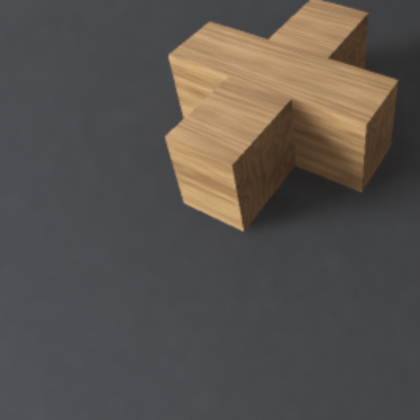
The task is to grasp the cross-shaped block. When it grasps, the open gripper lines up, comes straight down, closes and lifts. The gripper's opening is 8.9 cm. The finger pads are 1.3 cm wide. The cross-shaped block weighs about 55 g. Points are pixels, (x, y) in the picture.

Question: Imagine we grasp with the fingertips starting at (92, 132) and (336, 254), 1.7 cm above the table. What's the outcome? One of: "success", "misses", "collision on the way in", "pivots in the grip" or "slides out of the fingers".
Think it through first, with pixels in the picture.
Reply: Way in: clear.
The fingers overlap it by 1.2 cm from their tips.
Width at the pads: 2.2 cm
Once gripped, the pads press on it head-on.
Weight: about 55 g
Center of mass: (281, 102), 4.2 cm horizontally from the middle of where it's gripped
The pads can hold that.
Answer: success
